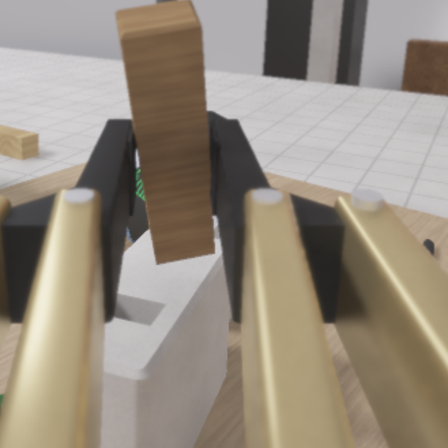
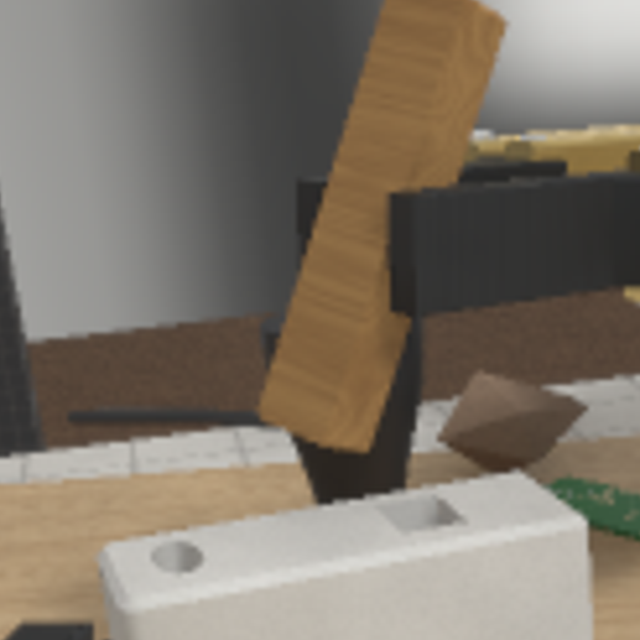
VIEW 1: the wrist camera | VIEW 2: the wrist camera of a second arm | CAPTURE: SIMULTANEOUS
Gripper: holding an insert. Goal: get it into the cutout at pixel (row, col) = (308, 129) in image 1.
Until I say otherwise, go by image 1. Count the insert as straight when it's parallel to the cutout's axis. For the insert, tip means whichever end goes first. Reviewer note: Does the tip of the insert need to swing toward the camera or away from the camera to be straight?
The tip needs to swing 25° toward the camera.
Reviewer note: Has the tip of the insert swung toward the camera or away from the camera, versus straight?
The tip has swung 25° away from the camera.
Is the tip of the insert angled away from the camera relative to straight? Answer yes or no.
yes
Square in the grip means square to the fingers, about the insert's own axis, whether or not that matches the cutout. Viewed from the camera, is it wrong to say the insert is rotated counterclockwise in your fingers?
No
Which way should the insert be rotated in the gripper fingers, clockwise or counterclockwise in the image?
Clockwise
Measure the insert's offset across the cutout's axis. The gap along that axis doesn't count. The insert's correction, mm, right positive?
-12.8 mm
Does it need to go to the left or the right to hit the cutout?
left
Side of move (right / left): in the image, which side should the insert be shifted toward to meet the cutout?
Left
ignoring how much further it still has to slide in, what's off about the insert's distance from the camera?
it's too far
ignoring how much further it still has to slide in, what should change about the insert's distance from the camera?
make it closer
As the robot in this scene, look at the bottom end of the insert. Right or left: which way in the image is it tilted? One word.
right
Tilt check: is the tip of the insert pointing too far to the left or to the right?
right
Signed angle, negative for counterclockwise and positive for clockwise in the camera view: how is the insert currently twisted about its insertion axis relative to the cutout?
-30°
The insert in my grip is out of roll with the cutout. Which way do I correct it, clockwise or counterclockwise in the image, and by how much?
Clockwise, by 30°.
